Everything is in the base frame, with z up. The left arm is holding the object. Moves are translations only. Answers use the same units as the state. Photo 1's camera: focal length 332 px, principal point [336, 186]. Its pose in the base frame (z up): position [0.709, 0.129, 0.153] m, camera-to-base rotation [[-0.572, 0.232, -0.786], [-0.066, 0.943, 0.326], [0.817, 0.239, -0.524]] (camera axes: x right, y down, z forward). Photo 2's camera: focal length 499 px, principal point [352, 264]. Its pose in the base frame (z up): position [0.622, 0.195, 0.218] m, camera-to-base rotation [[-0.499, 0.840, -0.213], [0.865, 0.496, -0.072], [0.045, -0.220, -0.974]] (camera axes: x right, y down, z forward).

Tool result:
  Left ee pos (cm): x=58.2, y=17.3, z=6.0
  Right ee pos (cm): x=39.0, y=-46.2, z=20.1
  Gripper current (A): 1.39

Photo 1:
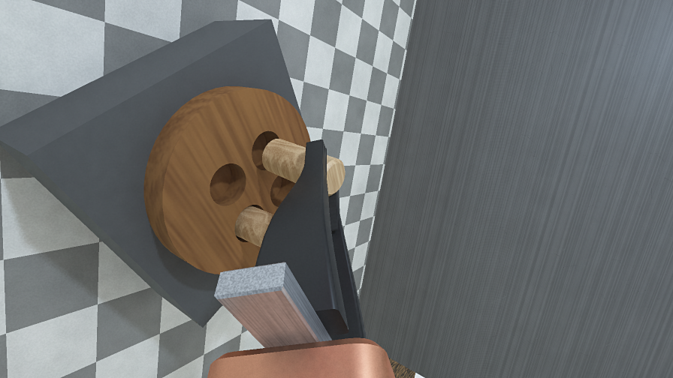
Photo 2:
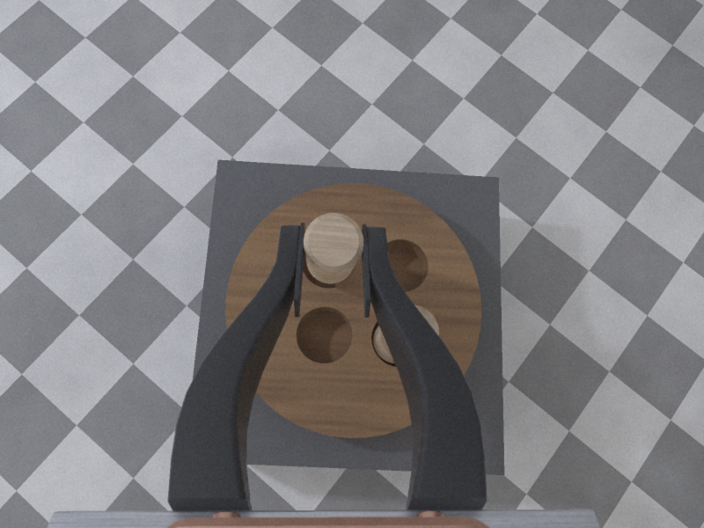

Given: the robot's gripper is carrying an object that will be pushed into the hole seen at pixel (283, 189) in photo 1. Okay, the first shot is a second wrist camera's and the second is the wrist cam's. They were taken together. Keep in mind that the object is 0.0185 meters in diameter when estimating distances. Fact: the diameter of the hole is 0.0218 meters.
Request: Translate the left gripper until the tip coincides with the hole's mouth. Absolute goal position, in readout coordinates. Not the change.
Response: x=56.8, y=19.8, z=5.5

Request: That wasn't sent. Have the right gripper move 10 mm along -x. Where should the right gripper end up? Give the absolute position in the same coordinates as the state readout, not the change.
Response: x=38.0, y=-46.2, z=20.1
